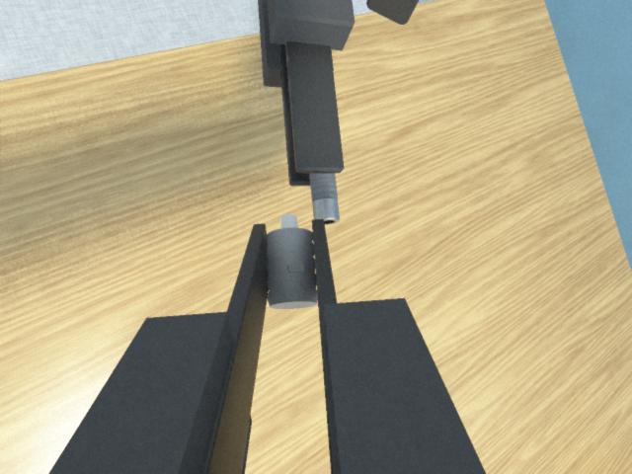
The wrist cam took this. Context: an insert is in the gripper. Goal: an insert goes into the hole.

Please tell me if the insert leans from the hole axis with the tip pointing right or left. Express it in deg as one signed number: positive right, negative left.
+1

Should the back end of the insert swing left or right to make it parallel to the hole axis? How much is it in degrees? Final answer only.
right, 1°

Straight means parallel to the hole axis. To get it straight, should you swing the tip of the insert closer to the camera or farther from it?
closer

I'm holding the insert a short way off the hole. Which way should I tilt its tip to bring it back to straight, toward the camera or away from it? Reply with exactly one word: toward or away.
toward

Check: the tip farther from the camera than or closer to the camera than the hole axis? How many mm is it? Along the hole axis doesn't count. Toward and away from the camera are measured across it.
closer, 14.5 mm

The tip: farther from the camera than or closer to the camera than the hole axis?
closer

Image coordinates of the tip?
(288, 217)

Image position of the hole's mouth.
(327, 222)

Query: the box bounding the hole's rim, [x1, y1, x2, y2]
[318, 220, 335, 224]

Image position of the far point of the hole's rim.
(326, 224)

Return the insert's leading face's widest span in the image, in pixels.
17 px

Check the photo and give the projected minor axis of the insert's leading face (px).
7 px

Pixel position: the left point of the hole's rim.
(318, 223)

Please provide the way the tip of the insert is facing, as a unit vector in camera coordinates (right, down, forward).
[-0.07, -0.94, 0.33]

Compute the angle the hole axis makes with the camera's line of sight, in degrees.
77°

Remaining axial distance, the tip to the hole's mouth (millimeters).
0.5 mm

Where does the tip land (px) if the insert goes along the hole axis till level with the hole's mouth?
(288, 215)
